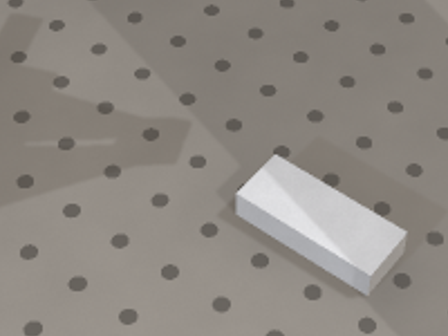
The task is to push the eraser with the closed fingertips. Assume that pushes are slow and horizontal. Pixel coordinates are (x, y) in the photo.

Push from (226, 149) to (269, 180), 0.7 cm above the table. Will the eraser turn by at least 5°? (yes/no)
no
